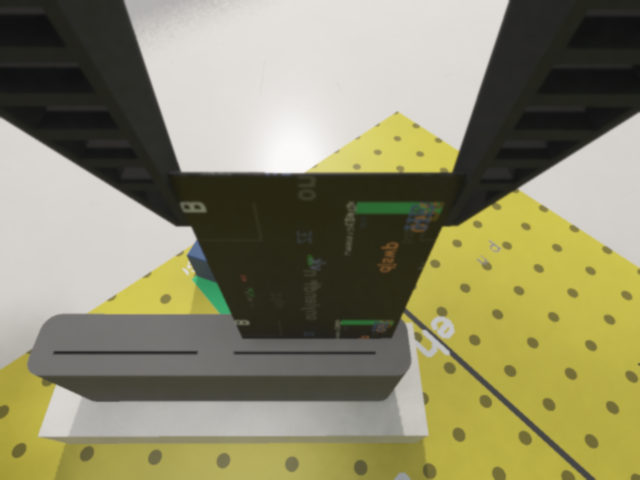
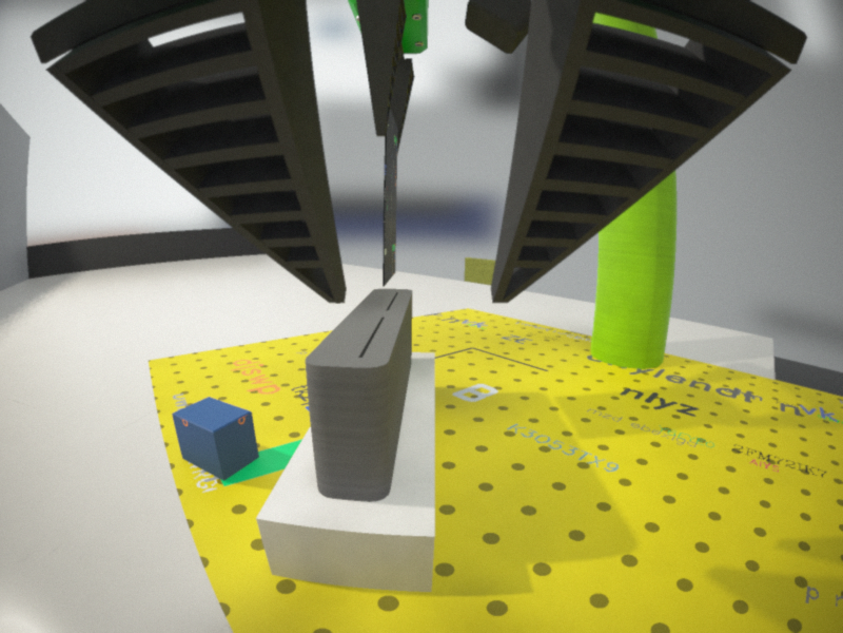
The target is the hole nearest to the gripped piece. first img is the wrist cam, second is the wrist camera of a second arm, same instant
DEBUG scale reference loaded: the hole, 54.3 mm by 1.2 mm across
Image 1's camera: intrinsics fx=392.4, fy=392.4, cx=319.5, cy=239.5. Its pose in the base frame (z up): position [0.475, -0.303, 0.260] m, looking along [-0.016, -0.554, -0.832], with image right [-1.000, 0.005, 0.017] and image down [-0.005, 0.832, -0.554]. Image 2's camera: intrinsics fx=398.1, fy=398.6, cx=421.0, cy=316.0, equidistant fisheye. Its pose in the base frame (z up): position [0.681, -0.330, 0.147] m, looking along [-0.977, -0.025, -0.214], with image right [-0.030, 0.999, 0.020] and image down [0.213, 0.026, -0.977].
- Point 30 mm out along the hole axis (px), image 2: [393, 242]
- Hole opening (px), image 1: [304, 352]
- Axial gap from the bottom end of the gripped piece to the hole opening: 10.5 mm
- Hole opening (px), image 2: [393, 300]
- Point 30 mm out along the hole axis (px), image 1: [303, 323]
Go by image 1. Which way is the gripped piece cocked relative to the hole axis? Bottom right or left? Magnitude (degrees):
1° right
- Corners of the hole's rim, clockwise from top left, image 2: [396, 292], [398, 292], [388, 310], [386, 310]
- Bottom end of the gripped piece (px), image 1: [317, 337]
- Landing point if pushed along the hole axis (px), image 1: [316, 347]
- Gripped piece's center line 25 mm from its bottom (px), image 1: [317, 309]
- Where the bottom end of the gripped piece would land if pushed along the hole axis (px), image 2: [389, 298]
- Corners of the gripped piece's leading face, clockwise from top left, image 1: [246, 336], [387, 336], [387, 338], [246, 339]
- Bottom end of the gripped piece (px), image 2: [389, 279]
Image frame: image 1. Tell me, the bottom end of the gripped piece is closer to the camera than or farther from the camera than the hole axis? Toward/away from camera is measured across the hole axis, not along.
Farther
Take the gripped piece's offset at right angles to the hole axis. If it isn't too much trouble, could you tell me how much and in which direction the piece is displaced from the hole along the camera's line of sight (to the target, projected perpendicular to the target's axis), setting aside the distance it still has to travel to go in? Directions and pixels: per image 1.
2.1 mm away from the camera
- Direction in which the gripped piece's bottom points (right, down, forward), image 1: [-0.01, 0.55, 0.83]
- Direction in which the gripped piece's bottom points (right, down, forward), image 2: [-0.02, 0.97, 0.22]
